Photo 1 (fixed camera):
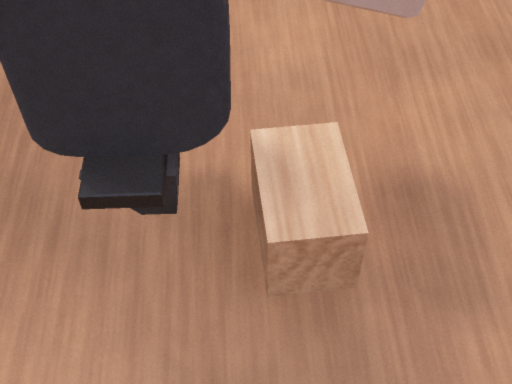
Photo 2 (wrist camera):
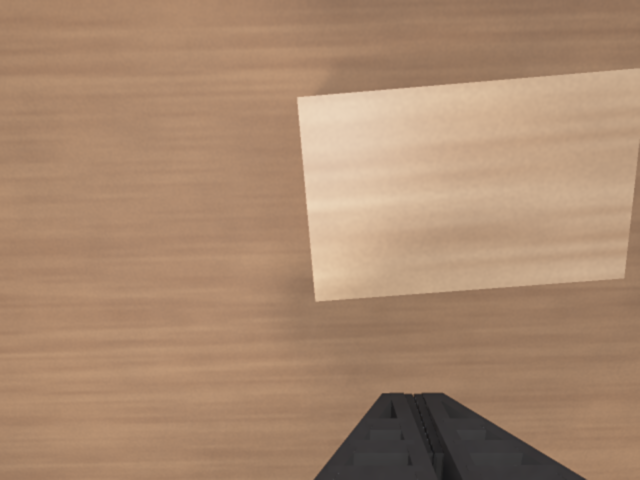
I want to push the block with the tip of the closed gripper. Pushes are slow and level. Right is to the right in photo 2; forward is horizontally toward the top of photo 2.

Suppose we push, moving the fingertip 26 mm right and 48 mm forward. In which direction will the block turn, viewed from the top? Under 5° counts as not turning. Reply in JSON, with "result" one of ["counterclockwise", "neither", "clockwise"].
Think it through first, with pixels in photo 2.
The push goes from (411, 417) to (555, 212).
In photo 2, it goes mostly up.
The center of mass is at (440, 179). Projected to the push's height, it's at (444, 181).
The push's line passes right of the center of mass.
Pushing up, right of the center of mass, turns it counterclockwise.
Answer: {"result": "counterclockwise"}
